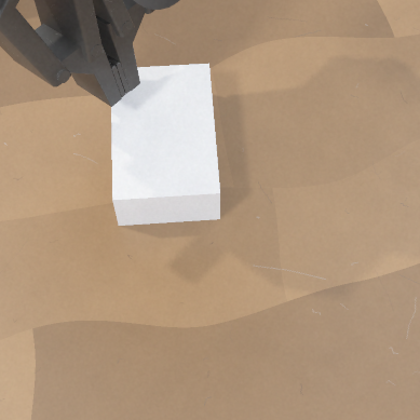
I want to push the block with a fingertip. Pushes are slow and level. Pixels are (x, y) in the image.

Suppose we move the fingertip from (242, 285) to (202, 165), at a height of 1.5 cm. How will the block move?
It slides, and turns counterclockwise by about 20° (seen from above).
